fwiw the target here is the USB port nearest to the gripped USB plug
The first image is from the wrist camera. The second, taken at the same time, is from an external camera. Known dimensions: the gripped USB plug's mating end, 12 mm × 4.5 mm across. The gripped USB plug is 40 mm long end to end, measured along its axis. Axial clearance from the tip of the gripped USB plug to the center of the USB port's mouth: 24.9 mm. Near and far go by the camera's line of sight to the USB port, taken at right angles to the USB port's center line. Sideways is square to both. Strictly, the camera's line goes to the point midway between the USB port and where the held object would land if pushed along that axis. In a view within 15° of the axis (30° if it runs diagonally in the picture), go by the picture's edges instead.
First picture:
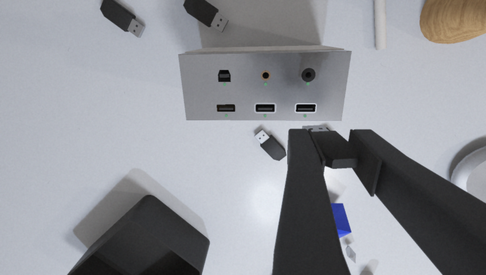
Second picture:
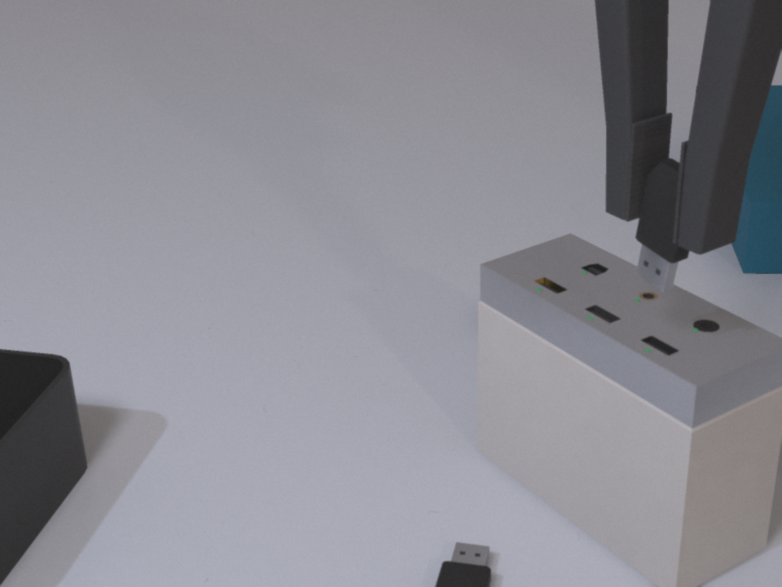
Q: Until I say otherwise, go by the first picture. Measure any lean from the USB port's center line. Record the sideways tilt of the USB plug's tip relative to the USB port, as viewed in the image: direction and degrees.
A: Left, 7°
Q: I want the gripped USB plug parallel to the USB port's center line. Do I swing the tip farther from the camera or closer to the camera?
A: Farther
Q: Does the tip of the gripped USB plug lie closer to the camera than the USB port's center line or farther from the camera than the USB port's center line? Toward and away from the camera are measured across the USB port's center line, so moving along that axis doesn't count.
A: Farther
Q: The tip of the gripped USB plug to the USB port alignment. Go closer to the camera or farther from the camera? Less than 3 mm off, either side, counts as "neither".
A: Closer
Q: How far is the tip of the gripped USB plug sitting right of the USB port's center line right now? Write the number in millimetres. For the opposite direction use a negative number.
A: -3
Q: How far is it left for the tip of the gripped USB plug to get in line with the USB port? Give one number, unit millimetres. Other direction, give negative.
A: -3
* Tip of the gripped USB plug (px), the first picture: x=312, y=128
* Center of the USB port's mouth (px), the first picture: x=305, y=108
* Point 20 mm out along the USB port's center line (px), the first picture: x=311, y=117
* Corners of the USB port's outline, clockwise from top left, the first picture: x=296, y=104, x=315, y=104, x=315, y=111, x=295, y=111
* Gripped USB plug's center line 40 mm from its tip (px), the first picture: x=344, y=163
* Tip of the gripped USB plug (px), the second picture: x=654, y=281
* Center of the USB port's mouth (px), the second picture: x=659, y=345
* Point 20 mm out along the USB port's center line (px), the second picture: x=664, y=290
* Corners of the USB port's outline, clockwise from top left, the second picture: x=640, y=340, x=651, y=335, x=680, y=351, x=668, y=356
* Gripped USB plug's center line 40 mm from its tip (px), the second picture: x=678, y=168
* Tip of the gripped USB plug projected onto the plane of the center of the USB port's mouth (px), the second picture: x=648, y=350
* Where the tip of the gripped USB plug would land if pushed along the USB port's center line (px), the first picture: x=305, y=115
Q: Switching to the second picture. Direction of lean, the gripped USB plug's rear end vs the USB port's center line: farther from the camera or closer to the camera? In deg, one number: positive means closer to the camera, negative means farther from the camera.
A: 6
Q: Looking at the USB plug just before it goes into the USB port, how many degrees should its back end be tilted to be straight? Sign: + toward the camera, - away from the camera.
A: -6°
